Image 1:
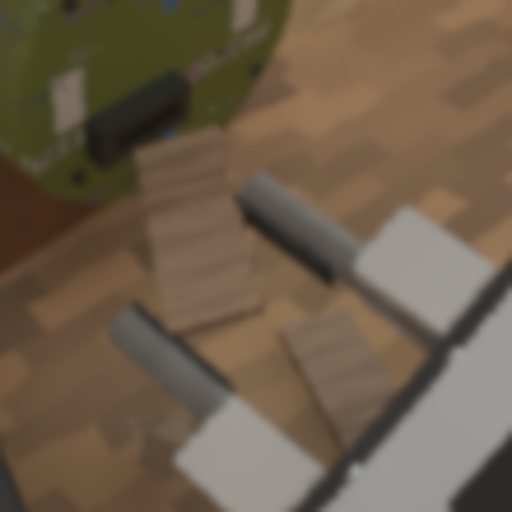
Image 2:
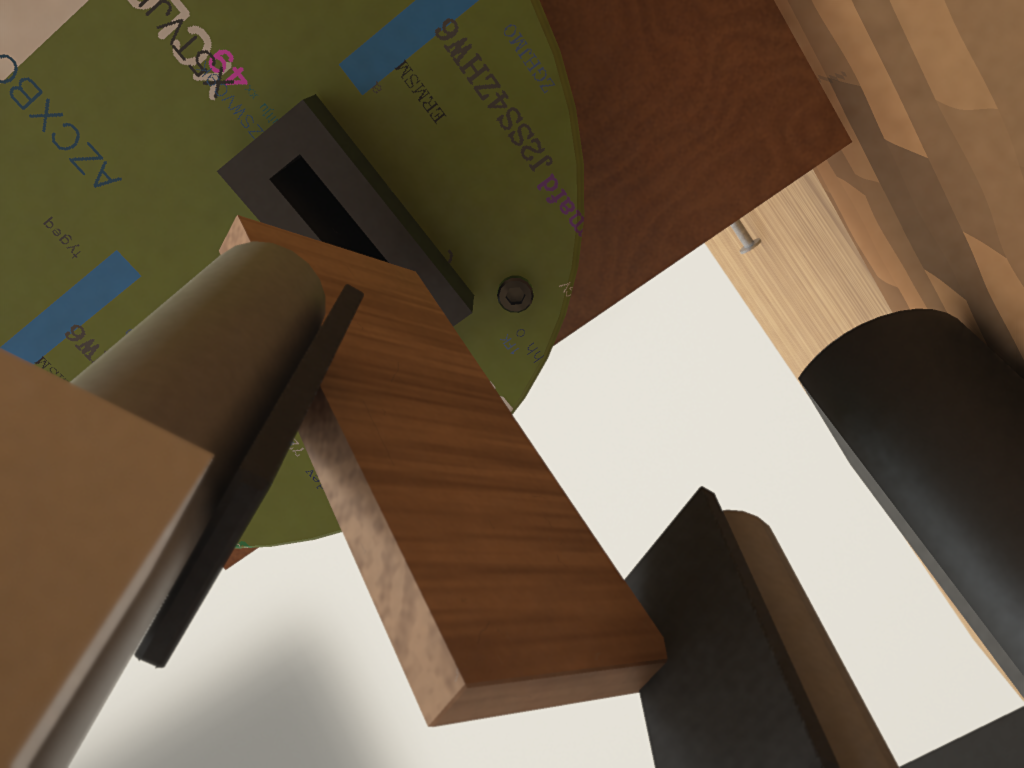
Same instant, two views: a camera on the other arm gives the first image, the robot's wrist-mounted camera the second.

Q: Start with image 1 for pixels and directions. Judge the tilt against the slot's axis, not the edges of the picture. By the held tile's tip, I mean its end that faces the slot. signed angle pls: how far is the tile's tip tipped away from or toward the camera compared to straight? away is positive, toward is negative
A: +15°
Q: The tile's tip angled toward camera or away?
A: away
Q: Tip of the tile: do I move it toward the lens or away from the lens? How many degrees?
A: Toward the lens, 15°
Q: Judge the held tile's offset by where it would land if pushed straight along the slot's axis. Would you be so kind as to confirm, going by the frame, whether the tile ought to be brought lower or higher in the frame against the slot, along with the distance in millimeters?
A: Lower, 1.2 mm
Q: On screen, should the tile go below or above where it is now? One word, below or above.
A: below
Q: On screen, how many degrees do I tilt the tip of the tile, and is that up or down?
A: 32°, down
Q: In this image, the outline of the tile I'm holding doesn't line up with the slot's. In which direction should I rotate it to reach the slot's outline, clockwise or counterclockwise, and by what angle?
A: Clockwise, 22°.
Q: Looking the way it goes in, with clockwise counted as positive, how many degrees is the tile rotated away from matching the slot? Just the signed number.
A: -22
